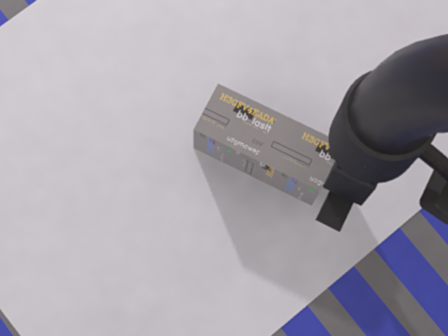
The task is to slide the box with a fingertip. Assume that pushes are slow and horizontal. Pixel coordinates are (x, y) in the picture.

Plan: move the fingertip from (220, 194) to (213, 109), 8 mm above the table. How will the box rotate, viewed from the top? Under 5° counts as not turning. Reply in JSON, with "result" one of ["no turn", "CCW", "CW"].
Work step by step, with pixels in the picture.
In the picture, it goes mostly up.
The center of mass is at (265, 145). Projected to the push's height, it's at (263, 152).
The push's line passes left of the center of mass.
Pushing up, left of the center of mass, turns it clockwise.
Answer: {"result": "CW"}
